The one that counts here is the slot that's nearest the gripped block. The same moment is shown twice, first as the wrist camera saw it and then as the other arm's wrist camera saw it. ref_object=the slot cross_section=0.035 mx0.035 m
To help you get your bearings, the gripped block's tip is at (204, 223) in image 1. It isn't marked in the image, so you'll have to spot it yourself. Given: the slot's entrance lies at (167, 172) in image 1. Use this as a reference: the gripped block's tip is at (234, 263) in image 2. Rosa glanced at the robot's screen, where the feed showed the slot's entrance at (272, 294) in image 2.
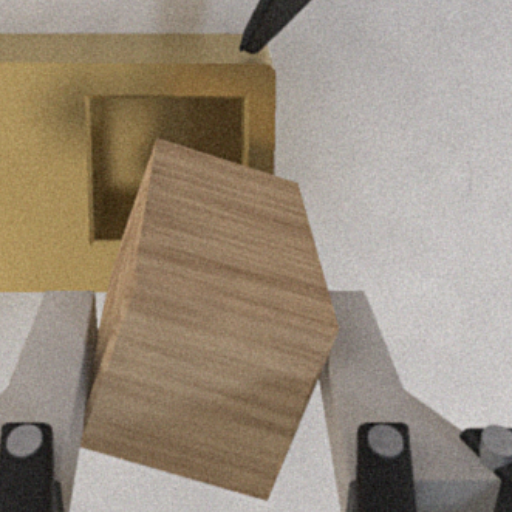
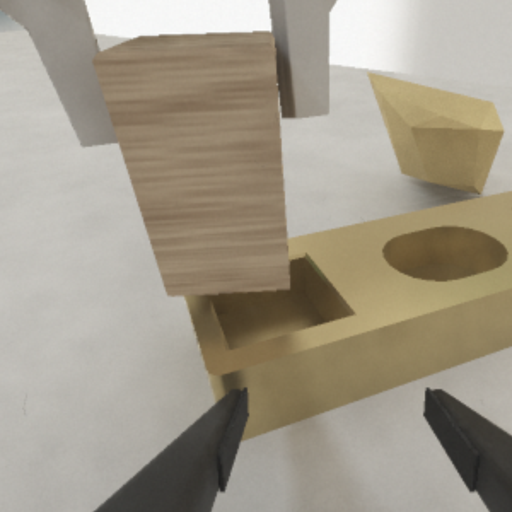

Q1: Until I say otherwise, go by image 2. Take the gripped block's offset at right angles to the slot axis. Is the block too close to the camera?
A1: No.
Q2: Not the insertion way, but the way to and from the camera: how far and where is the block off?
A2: 6 mm too far from the camera
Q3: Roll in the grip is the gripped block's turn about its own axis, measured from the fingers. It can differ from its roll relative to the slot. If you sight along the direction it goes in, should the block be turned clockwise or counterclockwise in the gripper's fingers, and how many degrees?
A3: Counterclockwise, 19 degrees
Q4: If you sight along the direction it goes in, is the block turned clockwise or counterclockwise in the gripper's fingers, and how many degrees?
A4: Clockwise, 19 degrees
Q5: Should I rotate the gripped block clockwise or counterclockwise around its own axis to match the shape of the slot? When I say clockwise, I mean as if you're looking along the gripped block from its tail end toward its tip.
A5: counterclockwise
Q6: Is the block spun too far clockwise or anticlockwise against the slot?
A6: clockwise
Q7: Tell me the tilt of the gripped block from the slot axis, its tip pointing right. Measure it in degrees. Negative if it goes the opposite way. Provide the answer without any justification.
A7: 0
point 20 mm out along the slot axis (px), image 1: (162, 213)
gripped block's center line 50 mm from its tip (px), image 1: (203, 377)
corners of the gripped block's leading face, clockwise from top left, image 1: (159, 141), (291, 183), (246, 302), (118, 262)
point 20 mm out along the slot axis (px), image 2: (266, 233)
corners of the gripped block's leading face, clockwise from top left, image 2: (190, 240), (284, 235), (286, 289), (172, 296)
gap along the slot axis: 8 mm
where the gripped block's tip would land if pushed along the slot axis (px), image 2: (237, 286)
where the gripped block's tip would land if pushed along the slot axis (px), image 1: (204, 206)
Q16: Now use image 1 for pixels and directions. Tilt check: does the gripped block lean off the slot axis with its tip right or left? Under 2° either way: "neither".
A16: neither
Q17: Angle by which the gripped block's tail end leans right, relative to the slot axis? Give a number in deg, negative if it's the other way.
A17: 0
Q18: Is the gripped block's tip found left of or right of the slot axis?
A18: right
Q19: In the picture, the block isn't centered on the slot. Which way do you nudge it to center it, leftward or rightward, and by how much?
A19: Leftward, 9 mm
